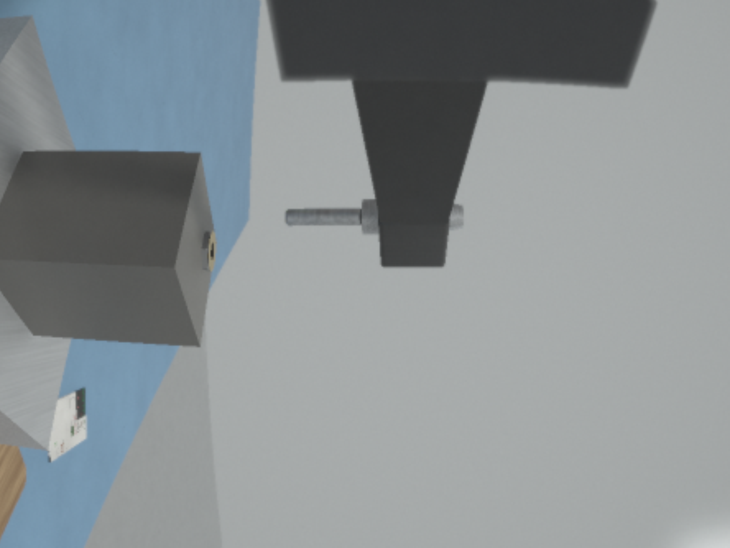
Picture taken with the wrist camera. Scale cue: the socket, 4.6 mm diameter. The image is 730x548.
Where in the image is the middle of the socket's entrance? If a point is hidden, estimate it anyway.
(212, 251)

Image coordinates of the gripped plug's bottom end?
(286, 217)

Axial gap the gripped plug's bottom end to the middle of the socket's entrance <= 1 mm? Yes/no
no

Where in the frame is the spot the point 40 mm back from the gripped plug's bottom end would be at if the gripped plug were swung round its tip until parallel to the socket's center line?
(454, 226)

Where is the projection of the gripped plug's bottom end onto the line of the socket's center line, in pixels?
(286, 254)

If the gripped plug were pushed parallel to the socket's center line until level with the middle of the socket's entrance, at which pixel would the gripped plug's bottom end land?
(207, 214)

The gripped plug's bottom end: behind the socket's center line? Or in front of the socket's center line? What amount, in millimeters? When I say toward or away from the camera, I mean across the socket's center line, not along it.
Hard to tell from this view: somewhere between 15.0 mm in front and 5.0 mm in front. A closer look or another angle would help.

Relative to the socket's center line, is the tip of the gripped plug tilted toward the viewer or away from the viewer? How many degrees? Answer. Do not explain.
away, 7 degrees

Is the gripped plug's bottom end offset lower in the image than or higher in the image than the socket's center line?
higher

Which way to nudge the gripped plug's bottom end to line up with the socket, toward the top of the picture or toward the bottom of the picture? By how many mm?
down, 8.9 mm
